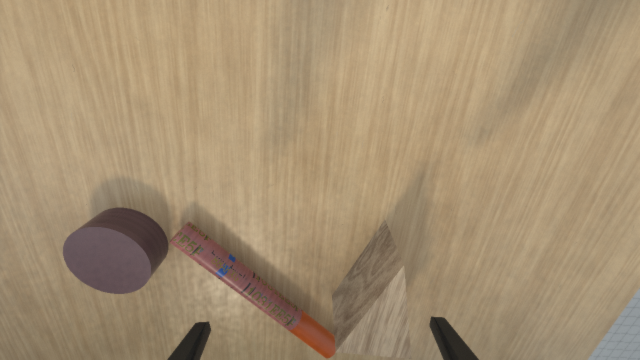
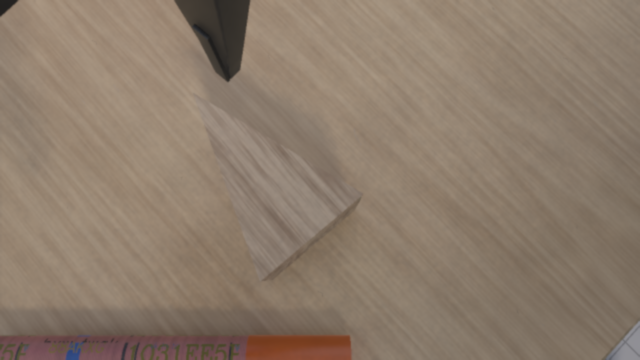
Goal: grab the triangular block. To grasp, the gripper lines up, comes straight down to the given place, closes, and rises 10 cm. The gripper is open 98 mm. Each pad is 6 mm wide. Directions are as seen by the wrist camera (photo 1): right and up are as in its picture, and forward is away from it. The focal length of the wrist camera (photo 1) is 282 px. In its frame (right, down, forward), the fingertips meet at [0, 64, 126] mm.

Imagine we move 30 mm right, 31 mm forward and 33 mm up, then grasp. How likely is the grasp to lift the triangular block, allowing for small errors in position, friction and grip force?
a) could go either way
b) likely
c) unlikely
a
